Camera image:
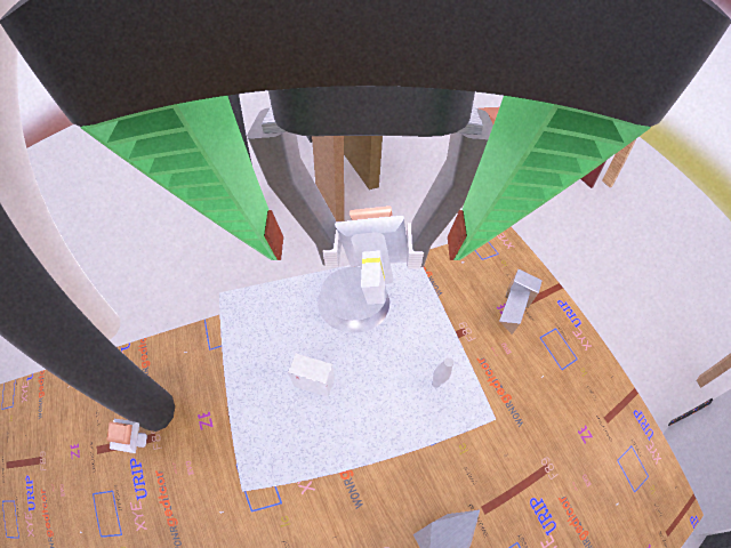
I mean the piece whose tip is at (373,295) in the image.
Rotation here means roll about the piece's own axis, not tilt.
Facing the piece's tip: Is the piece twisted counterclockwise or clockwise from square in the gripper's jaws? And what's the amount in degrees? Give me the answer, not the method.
Counterclockwise, 9.5 degrees
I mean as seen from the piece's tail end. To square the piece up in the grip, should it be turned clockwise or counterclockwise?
Counterclockwise
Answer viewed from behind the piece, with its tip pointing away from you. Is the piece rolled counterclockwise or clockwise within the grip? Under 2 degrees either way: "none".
Clockwise
